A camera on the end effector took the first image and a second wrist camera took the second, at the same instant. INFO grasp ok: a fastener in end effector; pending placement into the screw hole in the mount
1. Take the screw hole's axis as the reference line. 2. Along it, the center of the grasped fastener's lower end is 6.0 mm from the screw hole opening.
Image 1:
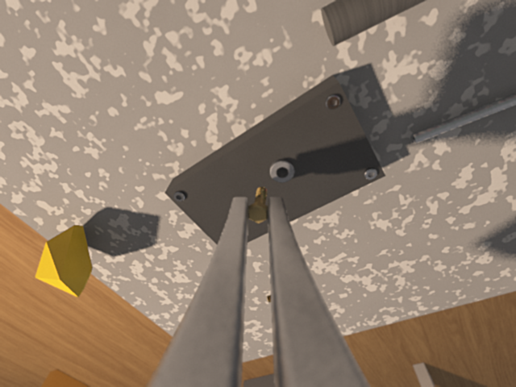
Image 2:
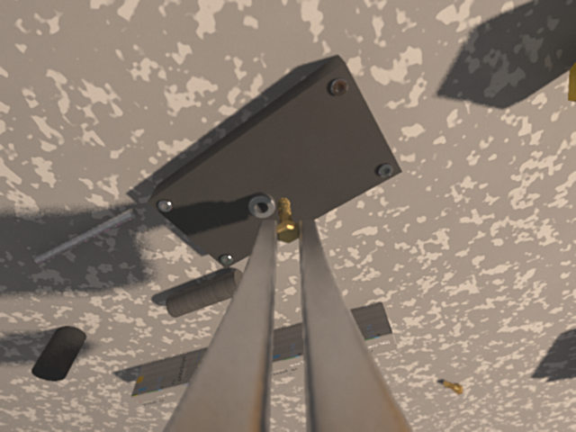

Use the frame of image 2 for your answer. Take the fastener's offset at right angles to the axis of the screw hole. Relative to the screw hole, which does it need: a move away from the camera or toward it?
away
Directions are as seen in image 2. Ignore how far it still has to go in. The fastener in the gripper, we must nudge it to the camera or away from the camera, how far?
Away from the camera, 7 mm.
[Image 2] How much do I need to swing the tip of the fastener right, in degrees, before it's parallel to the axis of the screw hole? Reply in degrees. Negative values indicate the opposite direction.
+4
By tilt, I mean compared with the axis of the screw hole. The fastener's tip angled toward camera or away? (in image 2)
toward
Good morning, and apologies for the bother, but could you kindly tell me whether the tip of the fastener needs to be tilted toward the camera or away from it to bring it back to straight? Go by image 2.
Away
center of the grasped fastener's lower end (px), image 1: (262, 191)
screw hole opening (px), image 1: (282, 172)
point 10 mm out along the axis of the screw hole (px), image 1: (283, 183)
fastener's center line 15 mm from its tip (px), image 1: (258, 209)
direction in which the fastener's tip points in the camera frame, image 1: [0.11, -0.50, 0.86]
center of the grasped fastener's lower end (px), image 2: (283, 202)
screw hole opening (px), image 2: (261, 207)
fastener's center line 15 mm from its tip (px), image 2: (287, 227)
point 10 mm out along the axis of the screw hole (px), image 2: (261, 222)
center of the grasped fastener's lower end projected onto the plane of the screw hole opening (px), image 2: (282, 194)
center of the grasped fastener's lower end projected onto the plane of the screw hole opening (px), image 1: (262, 184)
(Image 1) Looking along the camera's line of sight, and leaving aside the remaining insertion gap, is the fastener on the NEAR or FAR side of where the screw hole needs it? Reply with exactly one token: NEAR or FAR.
FAR
